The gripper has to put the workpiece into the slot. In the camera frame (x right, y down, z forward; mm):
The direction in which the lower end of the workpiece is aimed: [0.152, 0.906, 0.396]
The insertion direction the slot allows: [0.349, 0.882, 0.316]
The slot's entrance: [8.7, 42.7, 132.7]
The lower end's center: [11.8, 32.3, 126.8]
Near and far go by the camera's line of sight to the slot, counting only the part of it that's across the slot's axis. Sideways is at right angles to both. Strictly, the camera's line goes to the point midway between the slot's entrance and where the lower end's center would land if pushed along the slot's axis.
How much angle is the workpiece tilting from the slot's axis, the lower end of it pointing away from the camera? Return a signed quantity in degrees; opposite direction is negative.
6
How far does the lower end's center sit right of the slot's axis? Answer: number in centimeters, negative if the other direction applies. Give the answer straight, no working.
0.66
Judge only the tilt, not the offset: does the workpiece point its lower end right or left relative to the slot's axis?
left
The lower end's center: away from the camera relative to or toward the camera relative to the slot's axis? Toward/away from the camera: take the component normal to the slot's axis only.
toward
